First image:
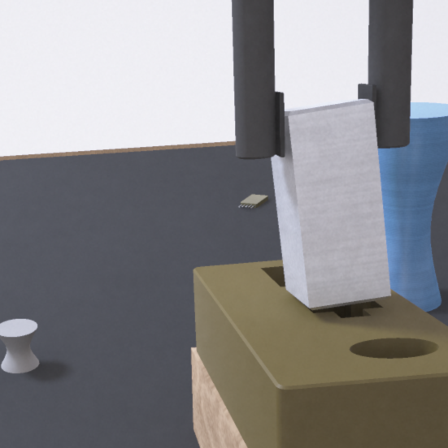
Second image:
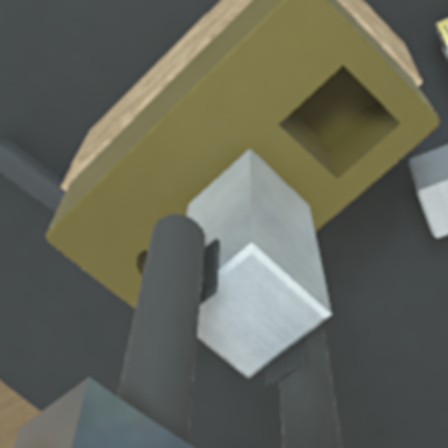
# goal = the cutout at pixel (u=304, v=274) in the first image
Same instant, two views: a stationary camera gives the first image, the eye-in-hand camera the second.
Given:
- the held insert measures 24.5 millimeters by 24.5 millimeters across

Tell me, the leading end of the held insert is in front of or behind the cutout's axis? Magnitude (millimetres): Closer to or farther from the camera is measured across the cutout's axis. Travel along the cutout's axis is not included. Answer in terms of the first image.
33.4 mm in front
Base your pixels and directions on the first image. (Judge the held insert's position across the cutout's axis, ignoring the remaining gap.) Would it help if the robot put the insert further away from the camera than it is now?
Yes
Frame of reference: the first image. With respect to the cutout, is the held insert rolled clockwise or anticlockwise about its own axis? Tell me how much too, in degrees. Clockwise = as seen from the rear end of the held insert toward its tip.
1 degree clockwise
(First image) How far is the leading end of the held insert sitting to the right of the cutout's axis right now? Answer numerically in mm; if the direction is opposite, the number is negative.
10.2
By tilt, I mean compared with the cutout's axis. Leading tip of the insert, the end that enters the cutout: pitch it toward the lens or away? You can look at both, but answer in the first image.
Away
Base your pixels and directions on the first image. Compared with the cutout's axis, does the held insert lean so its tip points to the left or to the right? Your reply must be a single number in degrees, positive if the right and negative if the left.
6
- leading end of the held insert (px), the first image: (336, 296)
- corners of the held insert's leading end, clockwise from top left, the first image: (291, 293), (358, 282), (385, 299), (312, 310)
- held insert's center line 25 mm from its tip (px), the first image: (328, 218)
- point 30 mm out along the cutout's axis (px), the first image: (303, 192)
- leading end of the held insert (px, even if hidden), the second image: (249, 203)
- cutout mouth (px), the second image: (340, 124)
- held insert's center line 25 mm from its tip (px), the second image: (249, 242)
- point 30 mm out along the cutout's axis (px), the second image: (356, 172)
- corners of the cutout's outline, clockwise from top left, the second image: (278, 124), (343, 64), (401, 123), (337, 179)
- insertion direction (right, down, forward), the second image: [0.00, -0.35, 0.94]
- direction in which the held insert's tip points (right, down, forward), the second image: [0.00, -0.25, 0.97]
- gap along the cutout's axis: 2.9 mm
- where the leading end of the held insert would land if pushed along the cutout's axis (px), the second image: (248, 198)
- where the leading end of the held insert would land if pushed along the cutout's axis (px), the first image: (336, 304)
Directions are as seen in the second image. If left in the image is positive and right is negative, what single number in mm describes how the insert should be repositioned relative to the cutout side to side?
-29.1 mm
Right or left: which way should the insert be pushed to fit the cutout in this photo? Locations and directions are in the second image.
It should be pushed to the right.
